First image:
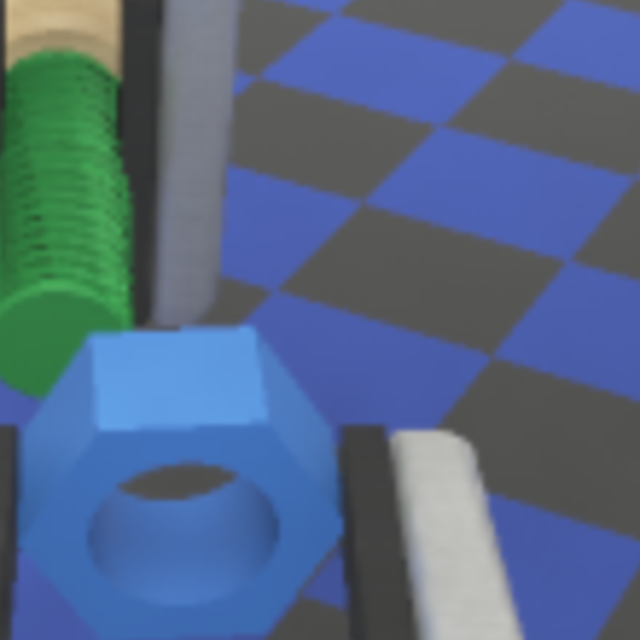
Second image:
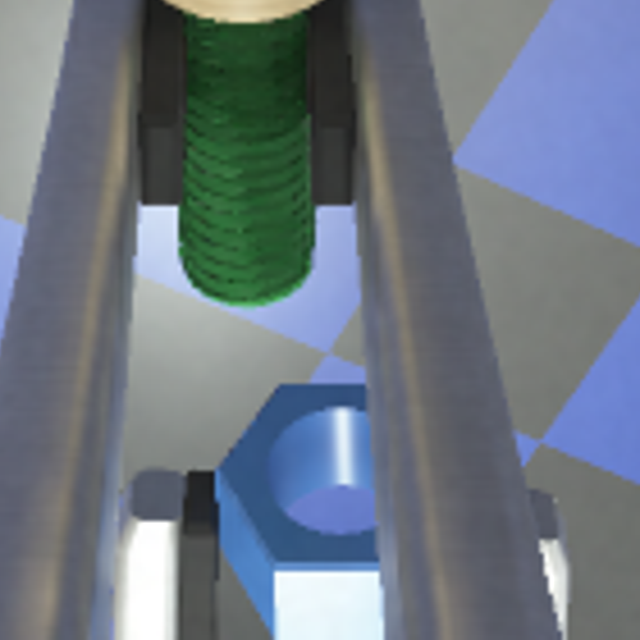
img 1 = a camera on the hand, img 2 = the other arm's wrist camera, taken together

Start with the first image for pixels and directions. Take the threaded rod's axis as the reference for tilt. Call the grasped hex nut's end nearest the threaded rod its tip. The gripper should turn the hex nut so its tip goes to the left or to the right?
So the tip goes to the right.
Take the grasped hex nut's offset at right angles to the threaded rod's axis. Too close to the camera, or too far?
Too close.
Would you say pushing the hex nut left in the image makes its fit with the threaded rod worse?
No
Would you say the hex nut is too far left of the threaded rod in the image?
No
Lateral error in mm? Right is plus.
5.5 mm
